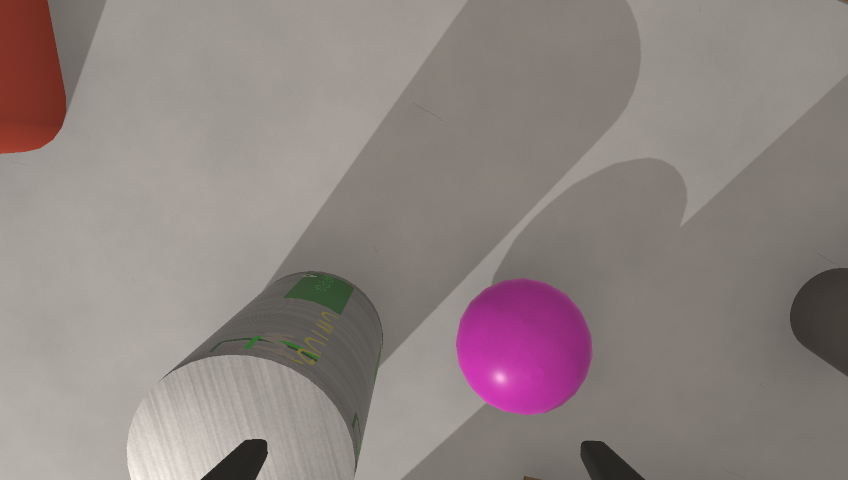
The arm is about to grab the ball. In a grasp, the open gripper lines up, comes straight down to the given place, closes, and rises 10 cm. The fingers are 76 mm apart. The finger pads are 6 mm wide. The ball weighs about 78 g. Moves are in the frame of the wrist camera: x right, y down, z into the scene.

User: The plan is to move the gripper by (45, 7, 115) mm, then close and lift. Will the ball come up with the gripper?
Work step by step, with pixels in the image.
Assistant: Open fingertips: (439, 362) and (600, 363)
Their height above the table: 35 mm
Way in: clear.
The fingers overlap it by 28 mm from their tips.
Width at the pads: 60 mm
Once gripped, the pads press on it about 15° from head-on.
Weight: about 78 g
Center of mass: (522, 344), 8 mm horizontally from the middle of where it's gripped
The pads can hold that.
Answer: Yes.

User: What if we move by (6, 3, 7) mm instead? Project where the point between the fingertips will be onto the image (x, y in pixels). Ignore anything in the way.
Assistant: (448, 450)

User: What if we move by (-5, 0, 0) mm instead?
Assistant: (402, 449)
